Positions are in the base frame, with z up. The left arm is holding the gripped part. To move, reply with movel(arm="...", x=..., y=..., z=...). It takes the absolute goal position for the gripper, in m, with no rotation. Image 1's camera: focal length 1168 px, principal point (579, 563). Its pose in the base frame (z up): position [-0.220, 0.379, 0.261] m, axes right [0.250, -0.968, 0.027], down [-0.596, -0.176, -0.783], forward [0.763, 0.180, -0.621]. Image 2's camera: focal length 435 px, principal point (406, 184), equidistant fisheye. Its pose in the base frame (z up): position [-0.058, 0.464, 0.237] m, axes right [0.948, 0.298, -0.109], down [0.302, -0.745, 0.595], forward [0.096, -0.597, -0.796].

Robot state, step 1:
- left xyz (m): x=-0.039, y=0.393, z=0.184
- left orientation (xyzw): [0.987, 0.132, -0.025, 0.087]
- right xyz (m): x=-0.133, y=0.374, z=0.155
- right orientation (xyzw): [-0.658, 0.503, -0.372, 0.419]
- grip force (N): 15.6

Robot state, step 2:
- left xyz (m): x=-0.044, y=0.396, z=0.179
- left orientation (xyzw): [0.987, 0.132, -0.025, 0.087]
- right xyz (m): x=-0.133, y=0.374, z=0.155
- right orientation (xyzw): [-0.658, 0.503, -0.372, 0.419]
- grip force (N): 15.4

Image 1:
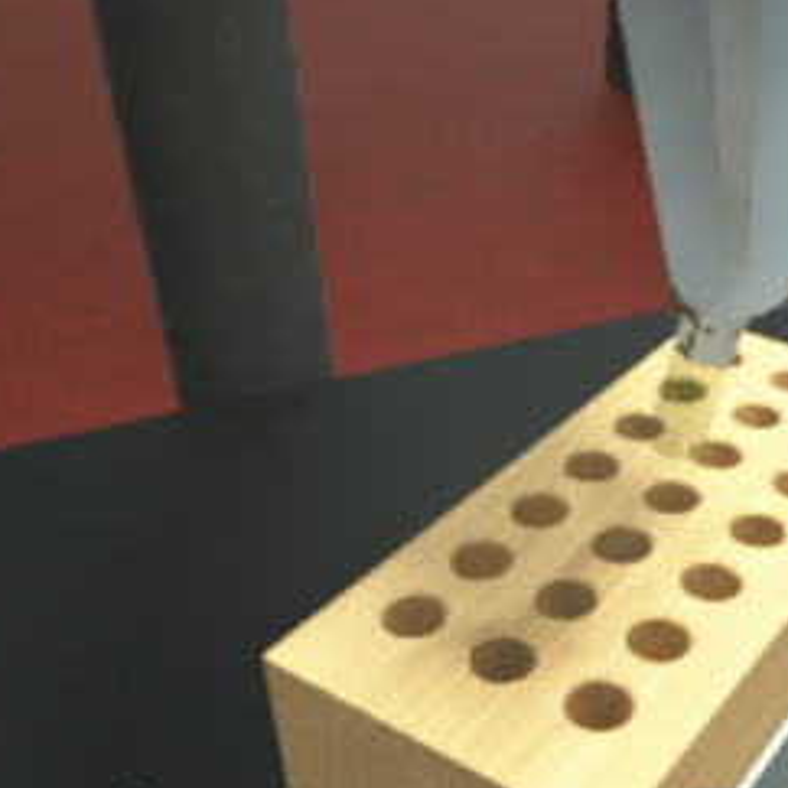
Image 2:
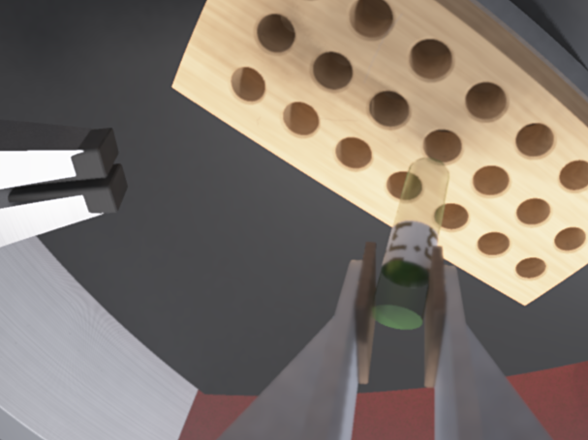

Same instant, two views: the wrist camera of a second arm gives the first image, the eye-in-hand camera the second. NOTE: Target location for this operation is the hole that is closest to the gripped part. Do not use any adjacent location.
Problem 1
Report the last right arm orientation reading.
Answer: [-0.658, 0.503, -0.372, 0.419]
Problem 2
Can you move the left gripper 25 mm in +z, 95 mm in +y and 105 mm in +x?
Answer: movel(arm="left", x=0.061, y=0.491, z=0.204)
